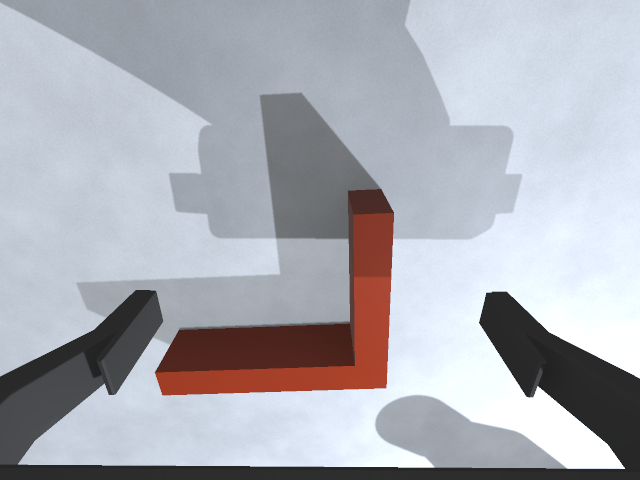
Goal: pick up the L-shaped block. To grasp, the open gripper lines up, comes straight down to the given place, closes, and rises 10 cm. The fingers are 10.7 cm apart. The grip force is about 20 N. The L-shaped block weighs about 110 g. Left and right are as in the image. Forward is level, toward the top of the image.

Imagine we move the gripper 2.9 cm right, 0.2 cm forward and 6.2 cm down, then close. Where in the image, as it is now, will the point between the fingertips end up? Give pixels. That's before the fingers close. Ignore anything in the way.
(380, 228)

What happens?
It's held firmly, and lifts cleanly.

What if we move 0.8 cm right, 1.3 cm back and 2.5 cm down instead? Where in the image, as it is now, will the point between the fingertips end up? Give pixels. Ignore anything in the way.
(339, 297)

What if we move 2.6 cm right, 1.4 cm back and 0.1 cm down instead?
(395, 337)

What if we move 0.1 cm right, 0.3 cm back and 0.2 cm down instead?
(325, 311)

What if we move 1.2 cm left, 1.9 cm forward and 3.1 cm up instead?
(266, 317)
